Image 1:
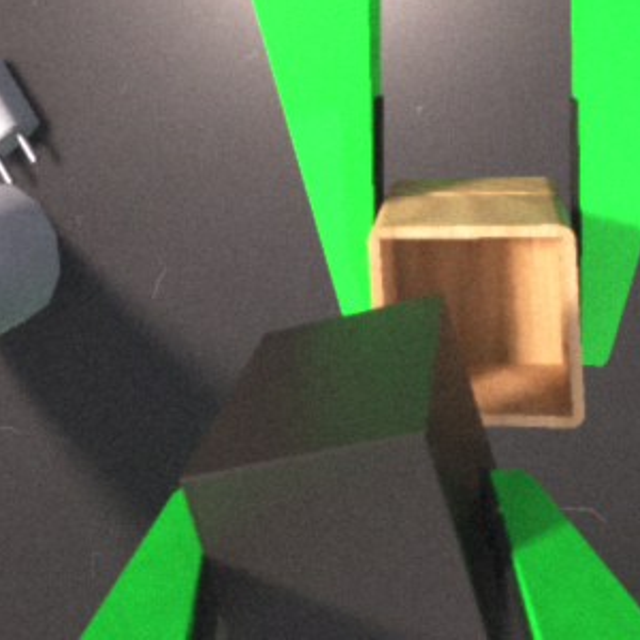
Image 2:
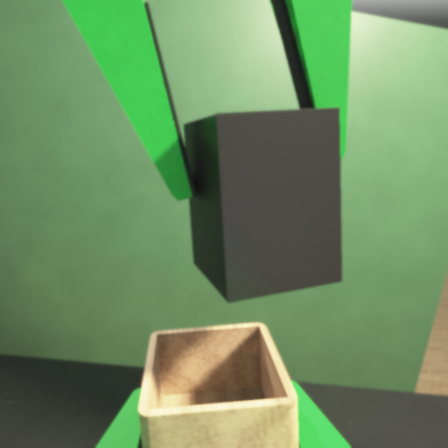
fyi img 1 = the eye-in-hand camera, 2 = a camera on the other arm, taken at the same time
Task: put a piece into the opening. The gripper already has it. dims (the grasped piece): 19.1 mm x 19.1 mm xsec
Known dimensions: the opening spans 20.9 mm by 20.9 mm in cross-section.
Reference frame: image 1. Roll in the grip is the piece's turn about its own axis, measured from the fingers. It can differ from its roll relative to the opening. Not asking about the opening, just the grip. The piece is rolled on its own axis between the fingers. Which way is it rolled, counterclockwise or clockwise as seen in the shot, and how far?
Counterclockwise, 14°
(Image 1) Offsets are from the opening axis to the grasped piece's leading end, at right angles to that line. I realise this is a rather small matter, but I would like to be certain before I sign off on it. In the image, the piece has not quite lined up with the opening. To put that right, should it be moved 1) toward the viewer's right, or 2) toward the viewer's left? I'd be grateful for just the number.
1
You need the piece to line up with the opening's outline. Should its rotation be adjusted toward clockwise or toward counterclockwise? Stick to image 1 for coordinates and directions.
It should be adjusted toward clockwise.
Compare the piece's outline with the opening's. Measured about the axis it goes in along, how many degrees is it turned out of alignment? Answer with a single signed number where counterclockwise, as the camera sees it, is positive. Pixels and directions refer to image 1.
+13 degrees
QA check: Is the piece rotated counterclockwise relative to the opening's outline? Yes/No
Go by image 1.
Yes
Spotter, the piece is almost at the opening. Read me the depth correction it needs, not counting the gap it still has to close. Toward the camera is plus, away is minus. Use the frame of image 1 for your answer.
+3.8 mm
